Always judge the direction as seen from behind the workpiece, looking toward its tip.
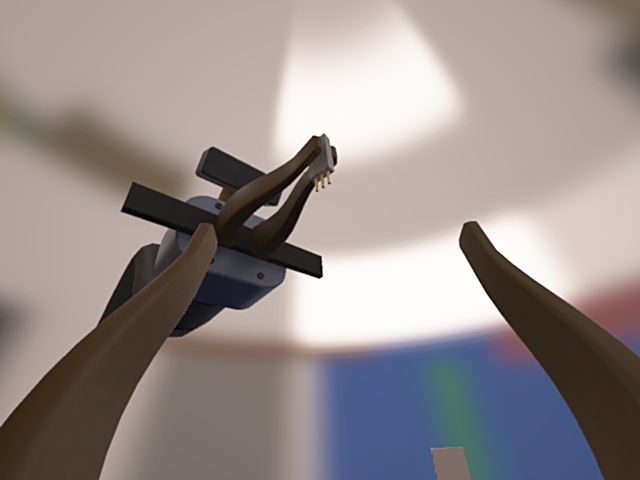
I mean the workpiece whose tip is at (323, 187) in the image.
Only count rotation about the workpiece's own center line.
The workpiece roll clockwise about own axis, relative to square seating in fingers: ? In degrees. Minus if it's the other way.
-12
